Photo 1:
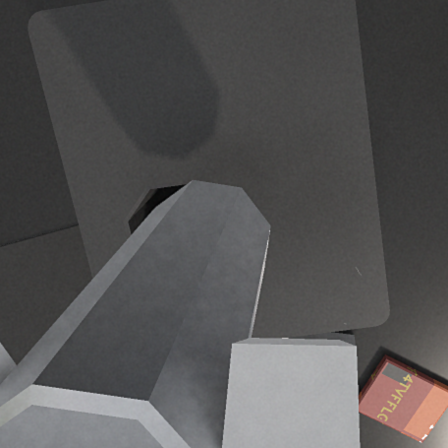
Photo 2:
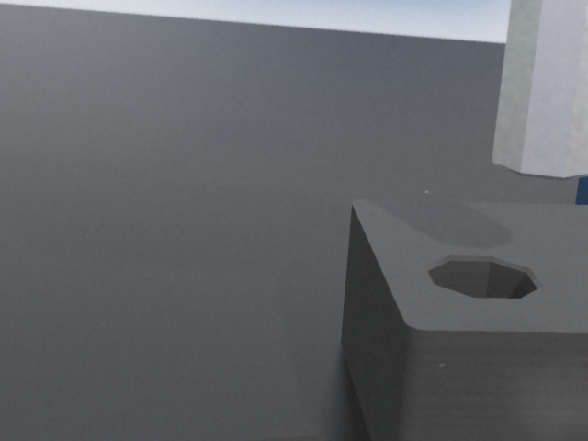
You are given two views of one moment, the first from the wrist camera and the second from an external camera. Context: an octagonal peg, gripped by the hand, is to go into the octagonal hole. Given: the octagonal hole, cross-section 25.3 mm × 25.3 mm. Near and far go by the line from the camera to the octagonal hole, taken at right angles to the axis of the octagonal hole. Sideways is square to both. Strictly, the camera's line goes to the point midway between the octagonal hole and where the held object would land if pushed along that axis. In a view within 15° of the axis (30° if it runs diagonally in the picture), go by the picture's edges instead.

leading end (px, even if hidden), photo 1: (211, 237)
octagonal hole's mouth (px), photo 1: (180, 235)
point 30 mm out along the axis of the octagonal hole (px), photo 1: (153, 277)
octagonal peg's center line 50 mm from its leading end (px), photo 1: (160, 345)
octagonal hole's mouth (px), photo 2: (482, 276)
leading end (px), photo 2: (541, 165)
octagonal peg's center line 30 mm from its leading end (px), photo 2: (558, 45)
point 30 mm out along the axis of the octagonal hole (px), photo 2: (497, 159)
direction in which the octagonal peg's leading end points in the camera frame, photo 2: [-0.06, 0.94, 0.33]
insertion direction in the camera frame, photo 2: [-0.06, 0.94, 0.33]
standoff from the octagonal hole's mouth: 27.0 mm
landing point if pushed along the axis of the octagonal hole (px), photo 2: (527, 267)
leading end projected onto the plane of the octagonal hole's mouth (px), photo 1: (226, 205)
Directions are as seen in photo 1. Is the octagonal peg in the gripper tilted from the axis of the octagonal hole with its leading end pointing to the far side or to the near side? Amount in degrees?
0 degrees
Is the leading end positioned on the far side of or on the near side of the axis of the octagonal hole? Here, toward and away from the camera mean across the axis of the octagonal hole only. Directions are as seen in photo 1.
near side
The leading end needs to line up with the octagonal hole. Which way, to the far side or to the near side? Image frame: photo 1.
far side
